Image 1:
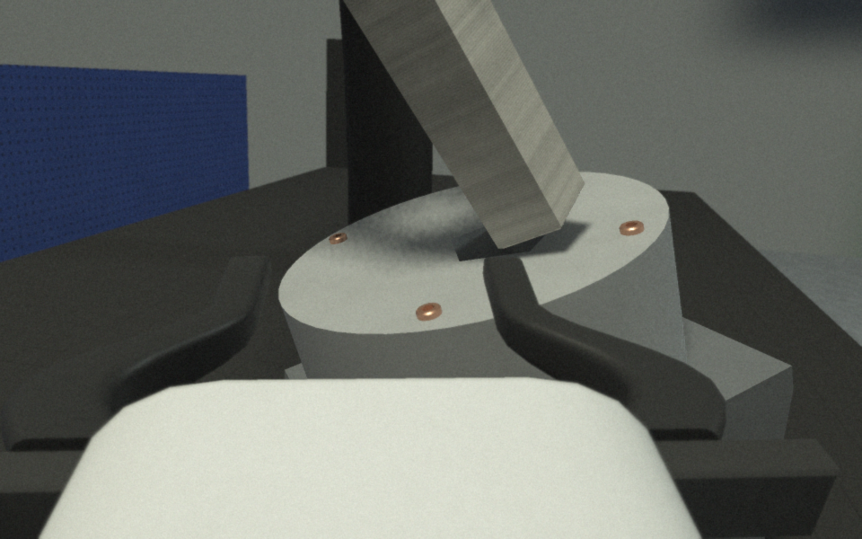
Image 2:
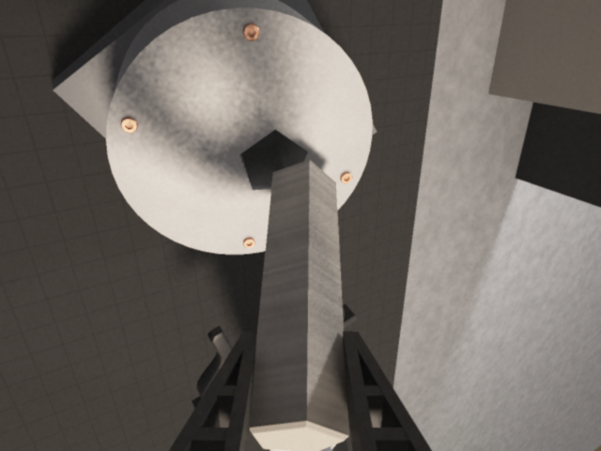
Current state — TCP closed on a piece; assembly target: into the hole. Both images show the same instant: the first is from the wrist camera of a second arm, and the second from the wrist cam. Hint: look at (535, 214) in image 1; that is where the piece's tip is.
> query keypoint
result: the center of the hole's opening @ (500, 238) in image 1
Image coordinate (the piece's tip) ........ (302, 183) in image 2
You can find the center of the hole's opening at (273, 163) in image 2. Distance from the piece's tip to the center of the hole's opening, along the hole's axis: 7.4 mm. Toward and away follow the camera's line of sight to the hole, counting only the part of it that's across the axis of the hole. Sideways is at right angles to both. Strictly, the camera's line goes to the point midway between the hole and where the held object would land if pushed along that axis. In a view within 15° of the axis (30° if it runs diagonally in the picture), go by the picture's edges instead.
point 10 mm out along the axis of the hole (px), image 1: (492, 204)
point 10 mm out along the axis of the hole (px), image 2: (278, 174)
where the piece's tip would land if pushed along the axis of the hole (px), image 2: (298, 174)
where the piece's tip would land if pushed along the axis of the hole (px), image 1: (540, 240)
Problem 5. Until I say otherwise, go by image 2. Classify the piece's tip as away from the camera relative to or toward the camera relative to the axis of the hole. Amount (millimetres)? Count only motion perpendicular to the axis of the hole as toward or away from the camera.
away, 10.9 mm
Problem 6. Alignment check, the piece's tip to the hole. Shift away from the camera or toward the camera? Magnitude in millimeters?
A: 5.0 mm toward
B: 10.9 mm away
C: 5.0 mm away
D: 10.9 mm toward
D
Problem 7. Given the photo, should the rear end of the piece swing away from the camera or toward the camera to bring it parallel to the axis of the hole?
toward
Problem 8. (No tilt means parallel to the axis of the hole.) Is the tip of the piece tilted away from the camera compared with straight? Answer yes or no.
no
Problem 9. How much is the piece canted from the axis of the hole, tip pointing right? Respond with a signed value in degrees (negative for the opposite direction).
19
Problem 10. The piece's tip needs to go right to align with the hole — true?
no
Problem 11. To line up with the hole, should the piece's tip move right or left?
left
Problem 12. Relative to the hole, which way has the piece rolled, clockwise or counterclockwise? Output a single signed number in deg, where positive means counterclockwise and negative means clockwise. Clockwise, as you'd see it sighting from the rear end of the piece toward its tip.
-5
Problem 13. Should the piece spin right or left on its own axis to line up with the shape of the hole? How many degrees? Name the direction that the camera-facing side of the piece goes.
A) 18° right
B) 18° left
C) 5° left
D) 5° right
C
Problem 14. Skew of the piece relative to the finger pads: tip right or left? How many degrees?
right, 1°
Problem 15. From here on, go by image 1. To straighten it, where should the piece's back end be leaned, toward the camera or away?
It should be leaned away from the camera.
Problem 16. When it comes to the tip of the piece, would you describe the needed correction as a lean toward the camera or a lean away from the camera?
Toward
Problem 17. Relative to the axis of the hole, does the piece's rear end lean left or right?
left
